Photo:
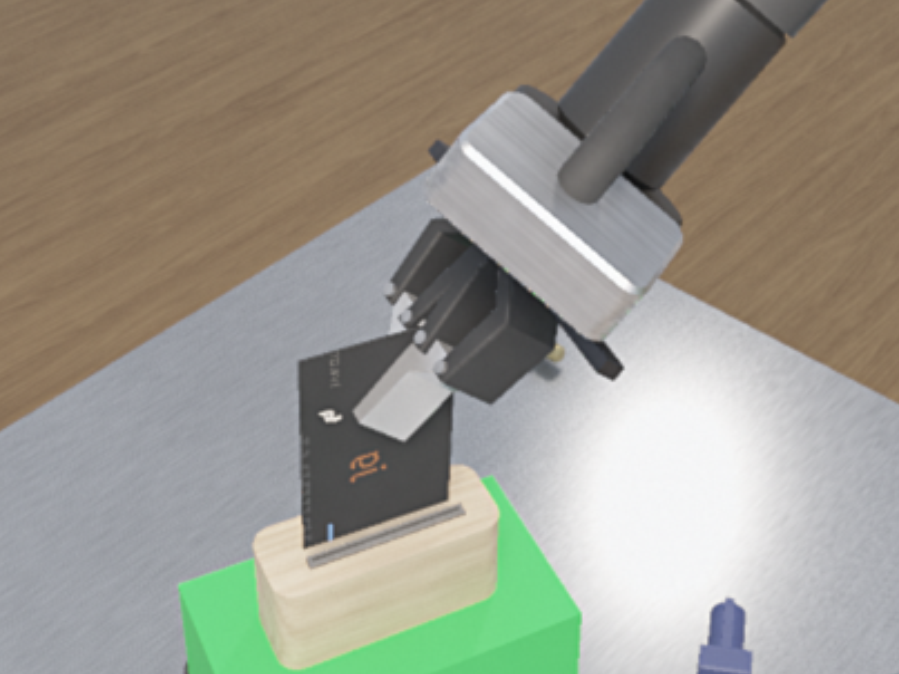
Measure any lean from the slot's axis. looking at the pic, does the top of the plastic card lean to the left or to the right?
right
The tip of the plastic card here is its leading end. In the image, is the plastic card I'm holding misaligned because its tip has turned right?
No
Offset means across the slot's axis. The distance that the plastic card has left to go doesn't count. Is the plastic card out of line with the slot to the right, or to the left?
left
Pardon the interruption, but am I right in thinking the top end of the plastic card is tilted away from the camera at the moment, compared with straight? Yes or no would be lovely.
No
